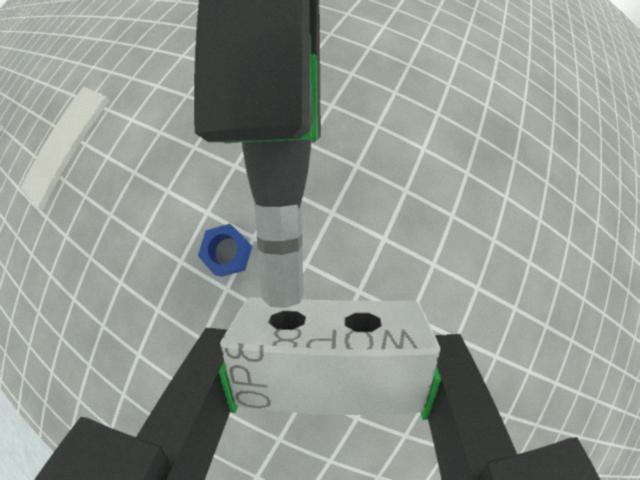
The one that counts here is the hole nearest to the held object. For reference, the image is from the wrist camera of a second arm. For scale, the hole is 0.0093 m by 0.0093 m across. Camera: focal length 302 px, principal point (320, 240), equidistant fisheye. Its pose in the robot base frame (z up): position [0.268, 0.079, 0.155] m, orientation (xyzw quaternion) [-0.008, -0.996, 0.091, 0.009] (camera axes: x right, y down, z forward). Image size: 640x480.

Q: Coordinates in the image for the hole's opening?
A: (287, 319)

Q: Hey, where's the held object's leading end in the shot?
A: (283, 298)

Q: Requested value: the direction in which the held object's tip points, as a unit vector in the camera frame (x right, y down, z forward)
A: [0.01, 0.96, 0.29]

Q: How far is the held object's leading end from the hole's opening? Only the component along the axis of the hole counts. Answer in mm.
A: 8 mm

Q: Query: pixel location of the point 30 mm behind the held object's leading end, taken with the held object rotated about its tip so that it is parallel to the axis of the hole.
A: (276, 163)

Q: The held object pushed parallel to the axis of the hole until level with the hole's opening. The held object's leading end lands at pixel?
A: (285, 328)

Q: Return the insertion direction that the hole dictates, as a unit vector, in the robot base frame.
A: [0.00, 0.89, -0.46]

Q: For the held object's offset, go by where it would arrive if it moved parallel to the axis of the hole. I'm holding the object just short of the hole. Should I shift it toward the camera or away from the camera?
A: I should shift it away from the camera.

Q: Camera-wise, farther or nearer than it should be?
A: Nearer

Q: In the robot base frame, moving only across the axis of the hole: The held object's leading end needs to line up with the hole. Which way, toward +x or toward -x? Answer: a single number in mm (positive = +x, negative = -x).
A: 0

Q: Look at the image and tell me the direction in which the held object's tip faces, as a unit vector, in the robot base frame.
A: [0.00, 0.89, -0.46]
